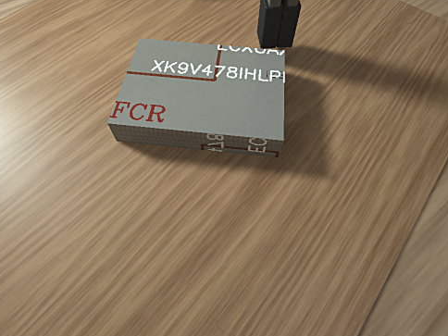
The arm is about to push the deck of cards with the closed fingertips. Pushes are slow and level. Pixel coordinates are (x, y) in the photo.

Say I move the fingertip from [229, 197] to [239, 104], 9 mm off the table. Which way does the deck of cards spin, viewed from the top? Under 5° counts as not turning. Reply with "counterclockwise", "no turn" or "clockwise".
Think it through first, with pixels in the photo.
In the photo, it goes mostly up.
The center of mass is at [204, 93].
The push's line passes right of the center of mass.
Pushing up, right of the center of mass, turns it counterclockwise.
Answer: counterclockwise
